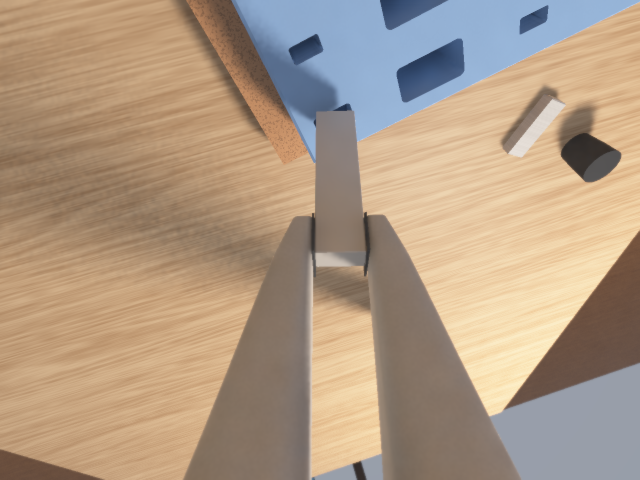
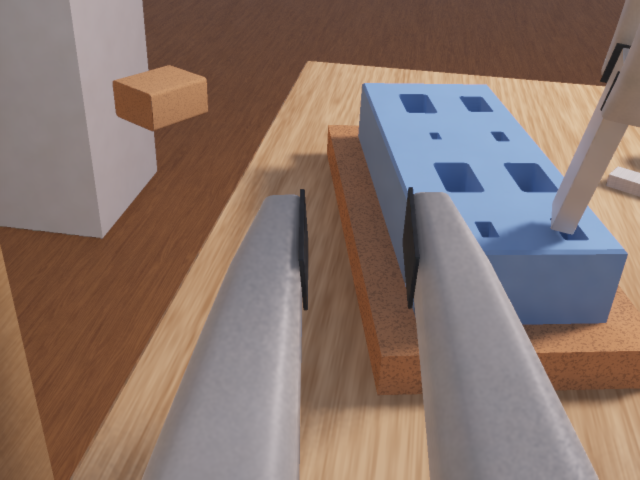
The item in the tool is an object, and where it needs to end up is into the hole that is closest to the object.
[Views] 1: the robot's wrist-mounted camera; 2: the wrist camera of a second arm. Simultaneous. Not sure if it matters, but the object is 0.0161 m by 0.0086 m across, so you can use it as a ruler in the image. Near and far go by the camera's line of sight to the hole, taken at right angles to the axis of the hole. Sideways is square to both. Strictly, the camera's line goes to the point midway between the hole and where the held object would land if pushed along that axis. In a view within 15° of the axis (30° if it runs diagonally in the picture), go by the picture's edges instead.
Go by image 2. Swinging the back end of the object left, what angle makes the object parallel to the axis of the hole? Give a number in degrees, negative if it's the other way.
9
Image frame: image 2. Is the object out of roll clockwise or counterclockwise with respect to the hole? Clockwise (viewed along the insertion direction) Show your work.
Across its tip, its midline runs from [551, 215] to [573, 220]
Matched to the hole, that would run from [551, 218] to [573, 218]
So it's rolled about 19° clockwise
Answer: clockwise
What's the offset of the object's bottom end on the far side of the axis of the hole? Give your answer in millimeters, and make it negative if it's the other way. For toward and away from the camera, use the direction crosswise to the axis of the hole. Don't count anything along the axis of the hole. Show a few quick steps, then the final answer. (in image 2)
Image 2: tip at [562, 218], hole at [568, 228]
Image 1: tip at [335, 119], hole at [334, 120]
Let g be the gap along the axis, d the offset away from image 2's camera, and s the offset to the right in image 2
s ≈ -3.3 mm
In image 2 it looks 3.4 mm out along the axis: 0.89 g + 0.46 d = 3.4
In image 1 it looks 0.5 mm across the axis (right is positive): 0.83 d - 0.56 s = 0.5
Solving: g = 4.7 mm, d = -1.6 mm
Answer: -1.6
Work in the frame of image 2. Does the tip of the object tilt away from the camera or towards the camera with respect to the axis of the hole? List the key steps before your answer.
If it were straight, the object would be seen about 63° from end-on
It's seen about 49° from end-on
Its back end leans 63 - 49 = 14° towards the camera, so its tip points away from the camera
Answer: away
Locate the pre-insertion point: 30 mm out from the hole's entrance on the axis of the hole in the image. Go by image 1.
[356, 159]
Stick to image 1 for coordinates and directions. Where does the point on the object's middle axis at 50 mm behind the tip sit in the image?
[338, 209]
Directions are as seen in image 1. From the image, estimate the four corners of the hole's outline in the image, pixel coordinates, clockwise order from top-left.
[312, 120], [349, 102], [355, 120], [320, 138]
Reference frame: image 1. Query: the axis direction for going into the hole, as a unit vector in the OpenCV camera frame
[-0.26, -0.71, 0.66]
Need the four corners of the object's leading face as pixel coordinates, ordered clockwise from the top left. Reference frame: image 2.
[552, 201], [573, 207], [573, 235], [550, 229]
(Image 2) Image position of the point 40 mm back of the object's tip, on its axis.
[601, 138]
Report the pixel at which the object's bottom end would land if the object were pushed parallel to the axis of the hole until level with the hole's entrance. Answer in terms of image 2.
[559, 228]
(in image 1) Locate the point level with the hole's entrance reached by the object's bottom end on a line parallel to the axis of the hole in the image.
[332, 113]
